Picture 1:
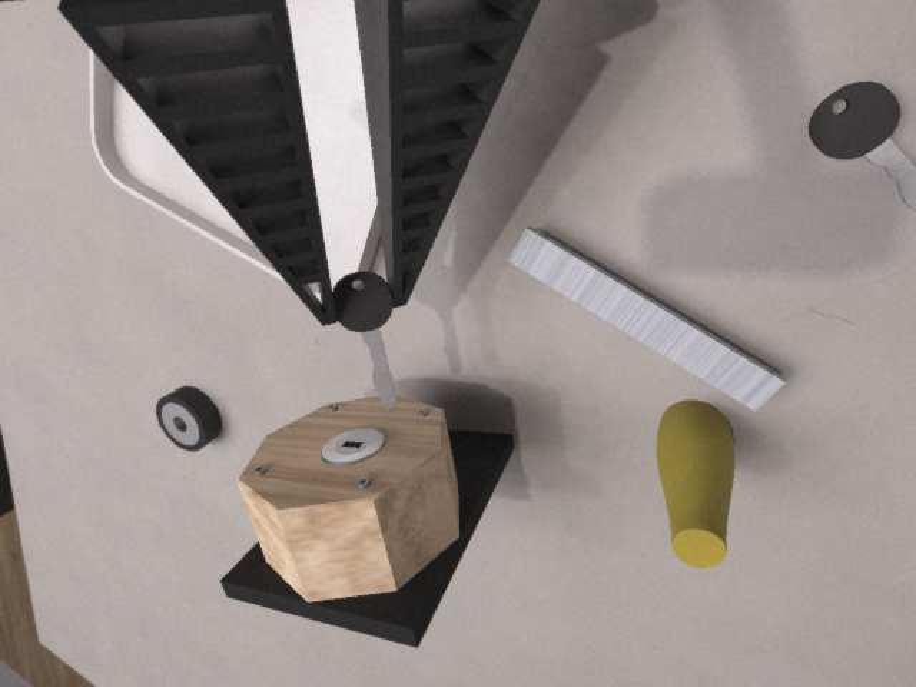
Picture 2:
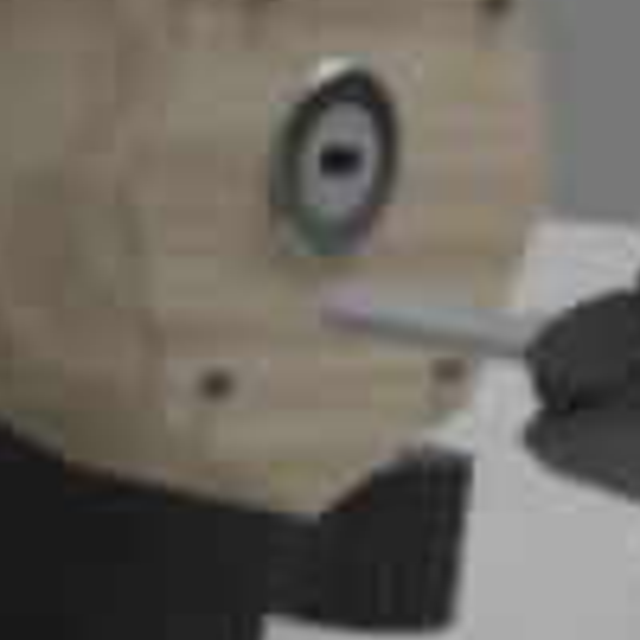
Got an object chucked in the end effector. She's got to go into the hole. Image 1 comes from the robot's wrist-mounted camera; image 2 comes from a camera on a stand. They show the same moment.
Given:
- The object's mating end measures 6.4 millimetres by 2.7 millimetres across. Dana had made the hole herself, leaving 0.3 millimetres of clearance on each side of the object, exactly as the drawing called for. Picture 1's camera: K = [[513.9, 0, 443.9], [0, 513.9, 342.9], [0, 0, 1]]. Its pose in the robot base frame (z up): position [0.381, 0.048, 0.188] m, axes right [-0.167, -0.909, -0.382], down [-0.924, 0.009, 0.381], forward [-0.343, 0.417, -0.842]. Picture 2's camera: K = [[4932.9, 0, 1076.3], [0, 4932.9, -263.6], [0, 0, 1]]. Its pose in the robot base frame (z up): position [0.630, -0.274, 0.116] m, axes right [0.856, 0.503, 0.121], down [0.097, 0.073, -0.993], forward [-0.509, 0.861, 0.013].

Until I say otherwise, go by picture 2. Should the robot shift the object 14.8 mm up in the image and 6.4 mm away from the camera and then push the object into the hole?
Not yet. Roll the object 29 degrees clockwise, as seen from its tail end. Then make that move, and guide it straight in.
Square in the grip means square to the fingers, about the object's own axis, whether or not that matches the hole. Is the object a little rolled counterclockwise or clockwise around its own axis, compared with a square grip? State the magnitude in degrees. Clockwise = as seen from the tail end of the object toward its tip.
Clockwise, 14 degrees
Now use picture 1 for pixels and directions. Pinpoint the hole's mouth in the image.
[352, 444]
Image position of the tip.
[389, 407]
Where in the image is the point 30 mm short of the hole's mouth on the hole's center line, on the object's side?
[330, 363]
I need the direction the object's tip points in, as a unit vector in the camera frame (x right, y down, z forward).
[0.18, 0.92, 0.36]
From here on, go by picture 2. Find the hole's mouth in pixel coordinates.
[339, 161]
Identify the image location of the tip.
[325, 300]
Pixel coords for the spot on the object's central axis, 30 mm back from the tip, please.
[555, 340]
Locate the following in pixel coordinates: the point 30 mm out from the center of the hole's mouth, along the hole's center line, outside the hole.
[562, 202]
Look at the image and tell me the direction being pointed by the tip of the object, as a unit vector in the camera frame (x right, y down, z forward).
[-0.86, -0.08, 0.50]
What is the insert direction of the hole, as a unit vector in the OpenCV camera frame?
[-0.86, -0.10, 0.51]
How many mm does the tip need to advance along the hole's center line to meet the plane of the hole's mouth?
7.0 mm
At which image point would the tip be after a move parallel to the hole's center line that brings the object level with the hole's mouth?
[274, 290]
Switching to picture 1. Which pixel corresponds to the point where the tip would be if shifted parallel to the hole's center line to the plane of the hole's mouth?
[393, 424]
